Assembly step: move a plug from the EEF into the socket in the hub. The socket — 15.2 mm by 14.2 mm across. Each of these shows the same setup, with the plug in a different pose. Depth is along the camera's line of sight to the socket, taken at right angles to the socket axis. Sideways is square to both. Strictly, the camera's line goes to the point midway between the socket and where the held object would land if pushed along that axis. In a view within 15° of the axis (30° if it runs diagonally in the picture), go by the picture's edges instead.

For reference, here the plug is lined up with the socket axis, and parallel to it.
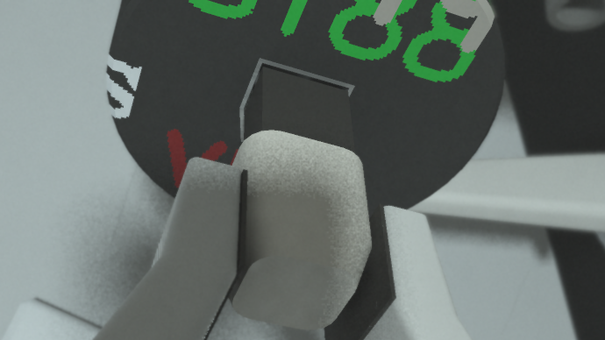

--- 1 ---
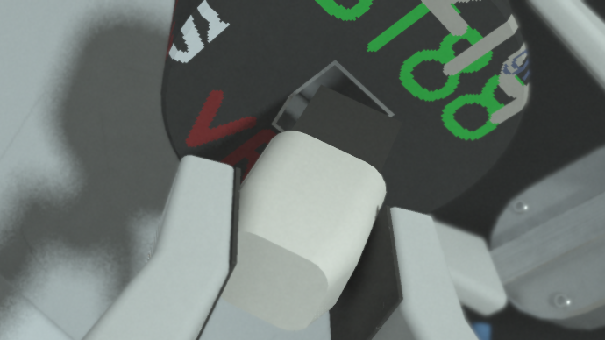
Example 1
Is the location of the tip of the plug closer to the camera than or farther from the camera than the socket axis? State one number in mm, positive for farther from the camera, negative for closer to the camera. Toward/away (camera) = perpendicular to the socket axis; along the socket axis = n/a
-1.9
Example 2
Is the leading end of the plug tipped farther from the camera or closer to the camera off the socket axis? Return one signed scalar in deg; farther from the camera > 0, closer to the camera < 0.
11
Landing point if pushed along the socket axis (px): [342, 105]
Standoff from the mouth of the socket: 8.8 mm

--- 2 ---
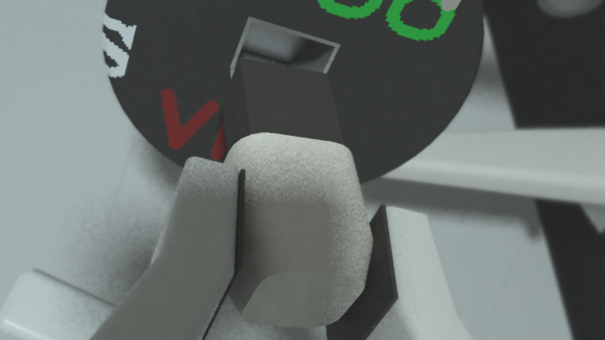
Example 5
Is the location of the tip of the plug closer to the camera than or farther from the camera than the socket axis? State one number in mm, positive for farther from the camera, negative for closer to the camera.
-2.0
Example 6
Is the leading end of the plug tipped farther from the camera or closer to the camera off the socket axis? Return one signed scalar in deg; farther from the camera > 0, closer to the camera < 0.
-8
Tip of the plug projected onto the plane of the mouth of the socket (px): [267, 61]
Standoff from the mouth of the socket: 10.0 mm

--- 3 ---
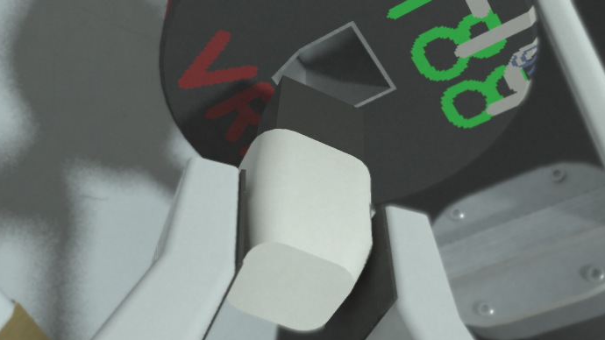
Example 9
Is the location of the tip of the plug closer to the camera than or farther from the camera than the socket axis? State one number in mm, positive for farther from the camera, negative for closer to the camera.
2.6
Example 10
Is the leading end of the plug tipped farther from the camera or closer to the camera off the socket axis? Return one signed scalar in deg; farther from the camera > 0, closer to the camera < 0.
7
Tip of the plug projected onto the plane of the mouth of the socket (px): [301, 92]
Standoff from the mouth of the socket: 9.0 mm

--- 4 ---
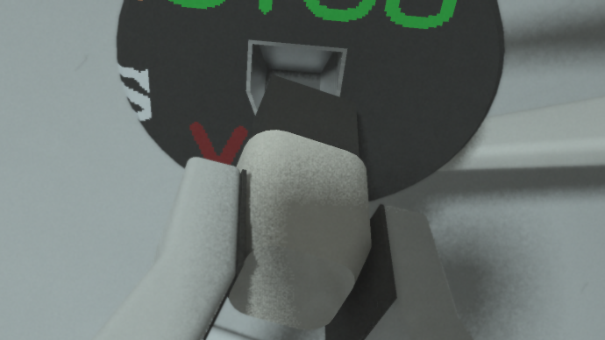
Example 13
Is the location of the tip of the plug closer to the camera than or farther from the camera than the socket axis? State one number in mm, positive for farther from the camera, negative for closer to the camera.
2.5
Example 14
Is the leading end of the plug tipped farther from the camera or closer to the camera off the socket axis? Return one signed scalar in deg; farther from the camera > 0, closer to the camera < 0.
5
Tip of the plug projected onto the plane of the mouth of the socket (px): [299, 99]
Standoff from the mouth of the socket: 6.4 mm

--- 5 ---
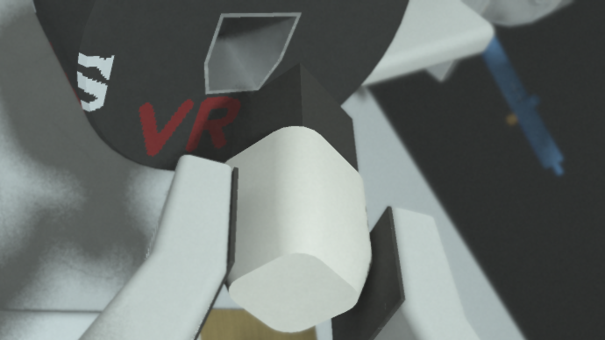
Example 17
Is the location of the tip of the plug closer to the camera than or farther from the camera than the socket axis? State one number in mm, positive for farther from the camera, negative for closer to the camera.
-0.1
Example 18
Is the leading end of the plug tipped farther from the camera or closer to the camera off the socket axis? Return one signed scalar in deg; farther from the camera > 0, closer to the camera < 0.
21
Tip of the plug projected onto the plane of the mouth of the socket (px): [247, 53]
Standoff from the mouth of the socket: 15.0 mm

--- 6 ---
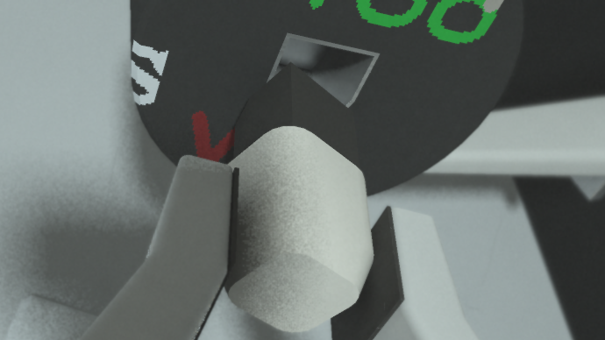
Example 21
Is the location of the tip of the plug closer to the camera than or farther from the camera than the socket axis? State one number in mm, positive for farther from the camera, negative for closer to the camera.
1.5
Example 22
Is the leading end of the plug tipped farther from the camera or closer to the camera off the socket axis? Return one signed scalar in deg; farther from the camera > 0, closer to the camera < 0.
4
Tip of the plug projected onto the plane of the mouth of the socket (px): [285, 100]
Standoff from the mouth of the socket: 3.5 mm

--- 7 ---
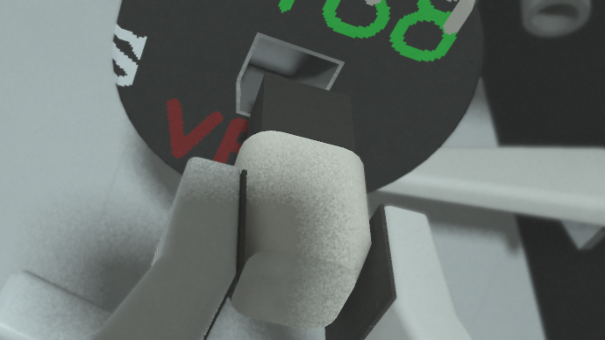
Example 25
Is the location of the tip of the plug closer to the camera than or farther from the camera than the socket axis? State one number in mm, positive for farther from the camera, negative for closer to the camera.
-0.8
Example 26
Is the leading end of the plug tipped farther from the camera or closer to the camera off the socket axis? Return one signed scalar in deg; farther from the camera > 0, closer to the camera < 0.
3
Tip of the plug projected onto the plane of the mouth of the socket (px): [291, 81]
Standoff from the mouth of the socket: 10.5 mm
